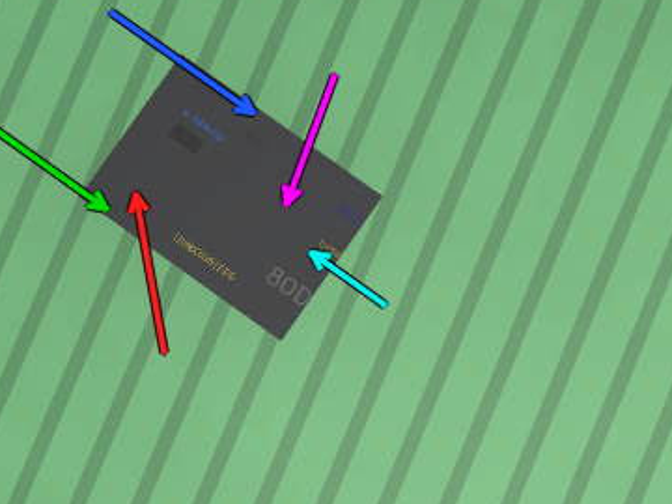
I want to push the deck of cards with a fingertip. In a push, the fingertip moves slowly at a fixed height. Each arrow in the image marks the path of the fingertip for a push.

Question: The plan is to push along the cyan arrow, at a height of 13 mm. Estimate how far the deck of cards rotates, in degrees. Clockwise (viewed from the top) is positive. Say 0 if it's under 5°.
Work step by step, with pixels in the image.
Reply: The push goes from (384, 304) to (312, 253).
In the image, it goes mostly left.
The center of mass is at (231, 195).
The push's line passes through the center of mass.
Pushing left, through the center of mass, slides it with almost no turn.
Answer: 0
